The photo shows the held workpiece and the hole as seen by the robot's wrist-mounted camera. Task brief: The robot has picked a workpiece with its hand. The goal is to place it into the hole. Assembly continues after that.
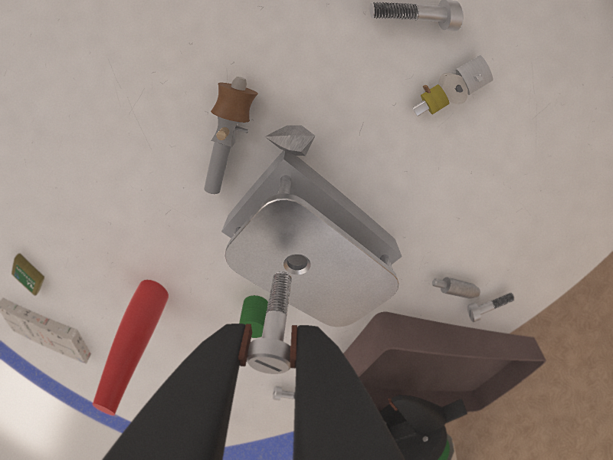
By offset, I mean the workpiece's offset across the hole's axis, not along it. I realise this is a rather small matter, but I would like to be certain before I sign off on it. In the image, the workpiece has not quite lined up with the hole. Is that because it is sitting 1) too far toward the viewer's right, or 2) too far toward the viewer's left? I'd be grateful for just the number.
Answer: 2
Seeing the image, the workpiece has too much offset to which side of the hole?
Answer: The left
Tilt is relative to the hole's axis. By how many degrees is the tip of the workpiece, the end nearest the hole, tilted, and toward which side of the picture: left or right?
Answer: 3.4° to the right
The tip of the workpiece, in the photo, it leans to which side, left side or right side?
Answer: right
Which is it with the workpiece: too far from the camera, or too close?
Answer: Too close to the camera, 3.1 mm.
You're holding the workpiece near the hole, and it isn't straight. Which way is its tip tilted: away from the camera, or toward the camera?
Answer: toward
